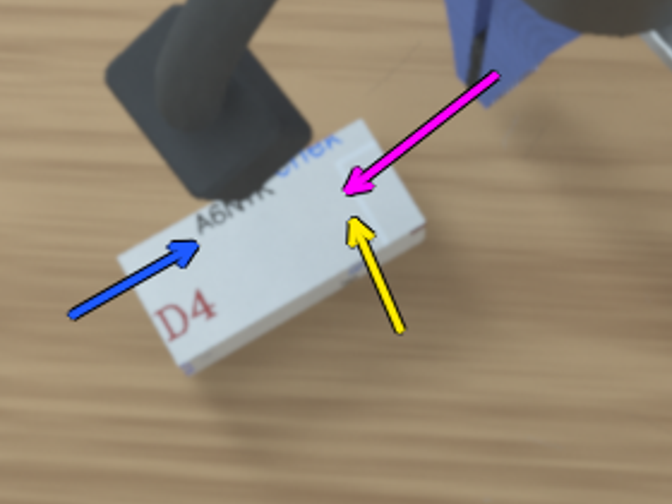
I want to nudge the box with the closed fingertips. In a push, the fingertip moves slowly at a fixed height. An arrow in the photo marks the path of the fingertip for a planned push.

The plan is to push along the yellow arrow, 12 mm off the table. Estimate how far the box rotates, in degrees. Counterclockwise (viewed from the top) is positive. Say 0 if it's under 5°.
25

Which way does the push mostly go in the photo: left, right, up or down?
up
